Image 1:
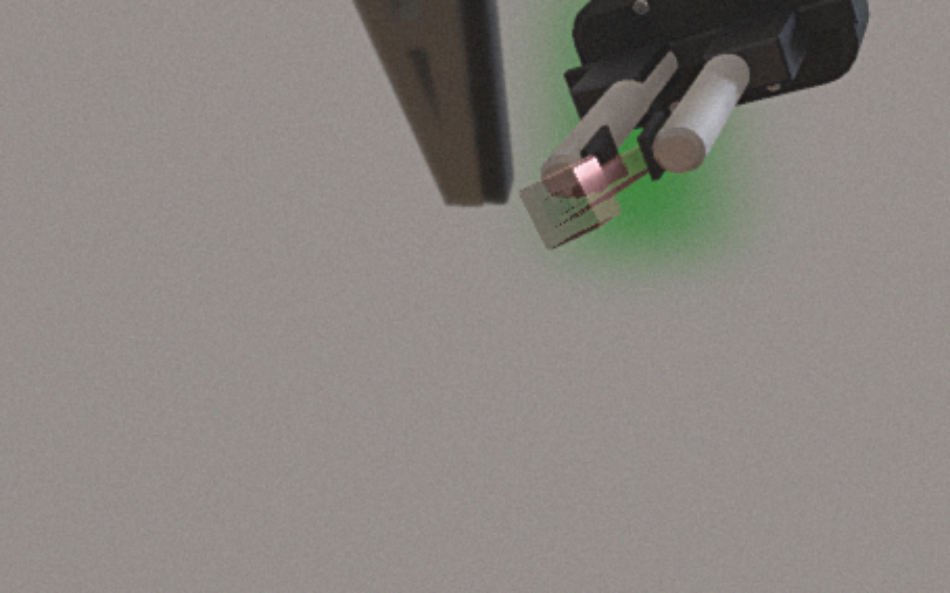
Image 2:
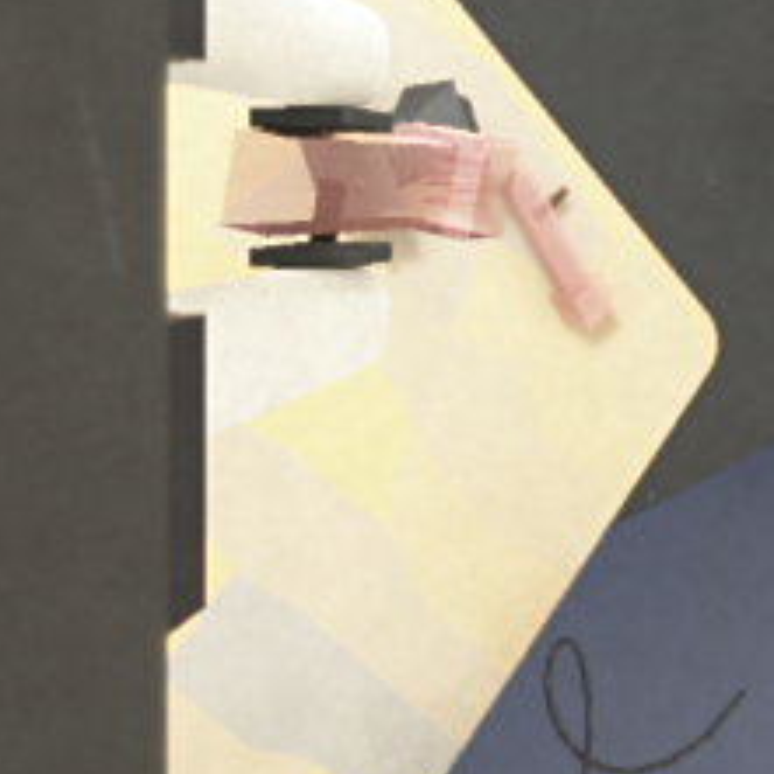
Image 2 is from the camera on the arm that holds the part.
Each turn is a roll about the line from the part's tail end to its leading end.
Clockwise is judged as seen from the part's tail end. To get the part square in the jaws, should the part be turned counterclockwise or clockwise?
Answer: counterclockwise
